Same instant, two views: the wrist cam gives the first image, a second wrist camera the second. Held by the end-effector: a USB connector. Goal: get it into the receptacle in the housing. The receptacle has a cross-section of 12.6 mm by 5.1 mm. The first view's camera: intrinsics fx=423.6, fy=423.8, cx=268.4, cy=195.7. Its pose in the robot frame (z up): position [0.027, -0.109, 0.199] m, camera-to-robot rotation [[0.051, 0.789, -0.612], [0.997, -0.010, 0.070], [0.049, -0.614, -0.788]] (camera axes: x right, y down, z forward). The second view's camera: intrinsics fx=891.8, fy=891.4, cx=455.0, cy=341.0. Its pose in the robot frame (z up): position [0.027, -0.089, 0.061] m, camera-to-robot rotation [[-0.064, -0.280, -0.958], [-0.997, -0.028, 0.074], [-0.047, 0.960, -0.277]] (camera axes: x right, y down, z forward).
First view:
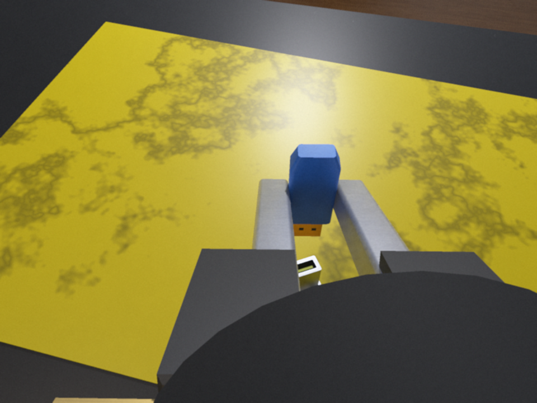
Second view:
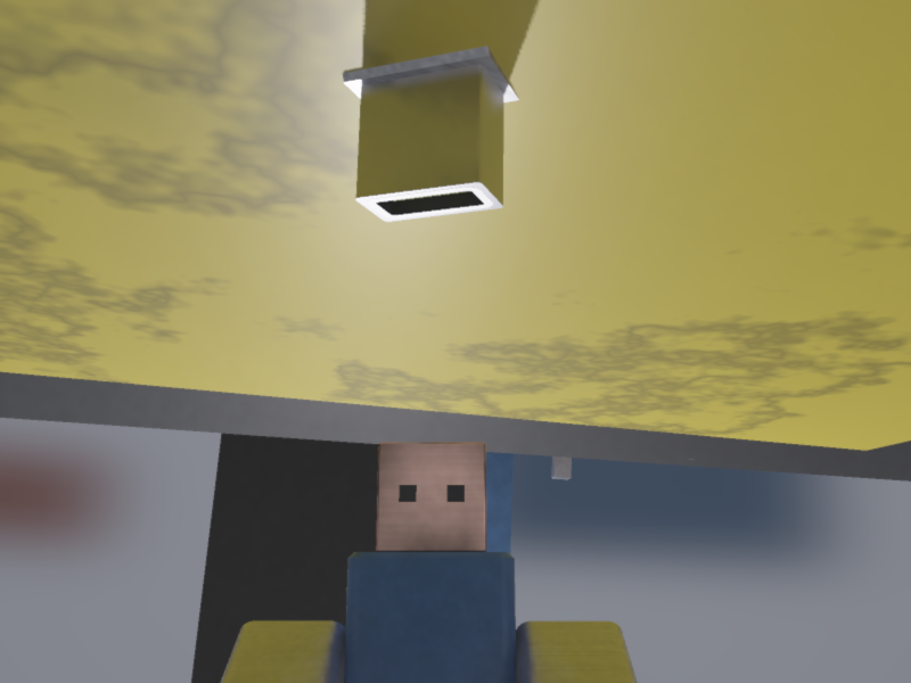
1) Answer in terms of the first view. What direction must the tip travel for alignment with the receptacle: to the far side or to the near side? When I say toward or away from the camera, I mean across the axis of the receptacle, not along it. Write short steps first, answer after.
The first view: tip at [306, 232], receptacle at [303, 267]
The second view: tip at [432, 444], receptacle at [429, 203]
Let g be the gap along the axis, d the offset away from the first view's camera, and s the offset to the right in the first view
s ≈ -0.9 mm
In the first view it looks 15.1 mm out along the axis: 0.55 g + 0.84 d = 15.1
In the second view it looks 27.1 mm out along the axis: 0.94 g + 0.35 d - 0.04 s = 27.1
Solving: g = 29.2 mm, d = -1.2 mm
So: far side

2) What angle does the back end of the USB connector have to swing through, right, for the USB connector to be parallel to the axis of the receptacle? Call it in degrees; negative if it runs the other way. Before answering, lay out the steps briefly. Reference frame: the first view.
Tip at [306, 232]
50 mm back along its center line: [316, 151]
If it were straight, that would be at [318, 145]
The difference has a component of 1.3 px left
At about 2.89 px/mm, that's 1.3 / 2.89 = 0.4 mm
Its back end leans asin(0.4 / 50) = 0° that way
So: 0

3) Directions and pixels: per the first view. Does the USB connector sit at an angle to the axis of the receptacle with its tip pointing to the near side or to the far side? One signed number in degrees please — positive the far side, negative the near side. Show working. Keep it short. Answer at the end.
Tip at [306, 232]
50 mm back along its center line: [316, 151]
If it were straight, that would be at [318, 145]
The difference has a component of 5.9 px to the near side
At about 1.9 px/mm, that's 5.9 / 1.9 = 3.1 mm
Its back end leans asin(3.1 / 50) = 4° that way, so its tip points to the far side
So: 4

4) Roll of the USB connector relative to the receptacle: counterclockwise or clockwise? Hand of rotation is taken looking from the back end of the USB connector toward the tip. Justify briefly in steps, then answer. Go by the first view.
Across its tip, its midline runs from [292, 232] to [320, 232]
Matched to the receptacle, that would run from [293, 236] to [318, 228]
So it's rolled about 21° clockwise
So: clockwise
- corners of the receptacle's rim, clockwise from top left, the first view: [289, 266], [312, 259], [317, 267], [293, 275]
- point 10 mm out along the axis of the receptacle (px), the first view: [304, 255]
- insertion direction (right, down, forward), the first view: [-0.02, 0.67, 0.74]
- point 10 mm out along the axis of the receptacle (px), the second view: [427, 282]
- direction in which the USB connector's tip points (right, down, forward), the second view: [0.00, -0.96, 0.27]
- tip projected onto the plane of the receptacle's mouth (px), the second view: [438, 200]
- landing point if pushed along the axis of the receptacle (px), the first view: [301, 268]

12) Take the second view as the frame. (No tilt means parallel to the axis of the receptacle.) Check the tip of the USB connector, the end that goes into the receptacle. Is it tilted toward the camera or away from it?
Away from it

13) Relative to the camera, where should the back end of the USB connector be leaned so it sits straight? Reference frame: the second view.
Away from the camera

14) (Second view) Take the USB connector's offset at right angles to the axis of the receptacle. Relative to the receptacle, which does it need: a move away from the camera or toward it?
away

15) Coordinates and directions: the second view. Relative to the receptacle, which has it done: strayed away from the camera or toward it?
toward
